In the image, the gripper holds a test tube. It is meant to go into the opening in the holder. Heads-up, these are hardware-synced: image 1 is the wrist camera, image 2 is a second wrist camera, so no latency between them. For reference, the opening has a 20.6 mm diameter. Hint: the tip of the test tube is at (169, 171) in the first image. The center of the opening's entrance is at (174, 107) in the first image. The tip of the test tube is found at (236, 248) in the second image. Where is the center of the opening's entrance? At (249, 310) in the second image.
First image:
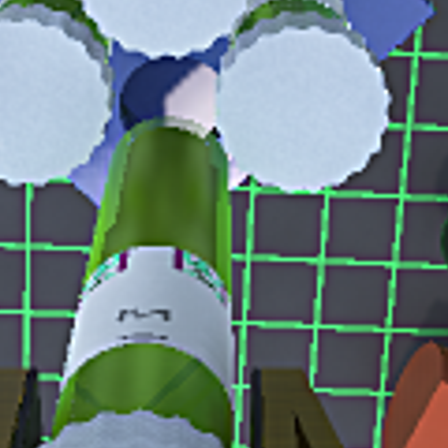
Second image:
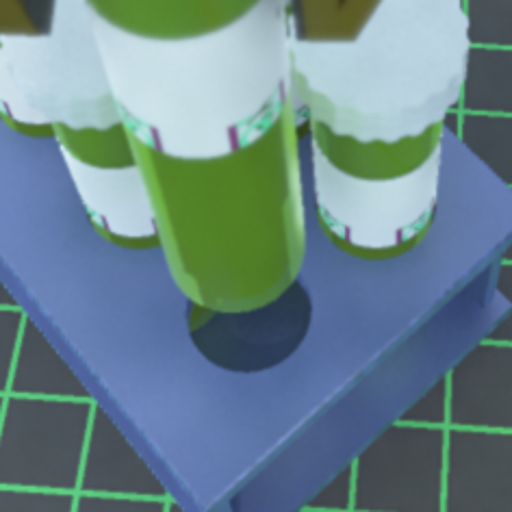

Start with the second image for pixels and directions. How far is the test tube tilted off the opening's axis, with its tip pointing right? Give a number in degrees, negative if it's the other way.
0.0
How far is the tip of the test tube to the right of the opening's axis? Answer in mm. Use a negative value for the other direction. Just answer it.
0.0
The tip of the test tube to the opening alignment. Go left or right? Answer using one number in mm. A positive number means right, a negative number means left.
0.0
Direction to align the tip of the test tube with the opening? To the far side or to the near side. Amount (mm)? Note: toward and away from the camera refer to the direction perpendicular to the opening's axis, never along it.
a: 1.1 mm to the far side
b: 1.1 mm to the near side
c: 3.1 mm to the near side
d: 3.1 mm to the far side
a
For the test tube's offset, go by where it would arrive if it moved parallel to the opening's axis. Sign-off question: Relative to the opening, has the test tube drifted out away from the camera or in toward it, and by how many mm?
In toward the camera, 1.1 mm
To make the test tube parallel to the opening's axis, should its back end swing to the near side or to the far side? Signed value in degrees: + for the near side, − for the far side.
0.0
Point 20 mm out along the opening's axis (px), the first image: (170, 146)
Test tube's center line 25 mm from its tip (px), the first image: (163, 233)
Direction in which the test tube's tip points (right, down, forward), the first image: [0.00, -0.31, 0.95]
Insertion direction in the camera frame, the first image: [0.00, -0.31, 0.95]
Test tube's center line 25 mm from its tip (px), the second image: (221, 174)
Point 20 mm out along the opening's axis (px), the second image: (239, 264)
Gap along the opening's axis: 28.9 mm
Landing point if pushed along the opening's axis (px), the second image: (250, 316)
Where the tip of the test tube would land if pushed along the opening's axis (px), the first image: (175, 113)
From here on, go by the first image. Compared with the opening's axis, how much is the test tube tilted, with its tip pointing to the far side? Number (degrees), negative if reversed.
0.0
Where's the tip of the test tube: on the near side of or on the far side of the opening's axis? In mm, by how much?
Far side, 1.0 mm
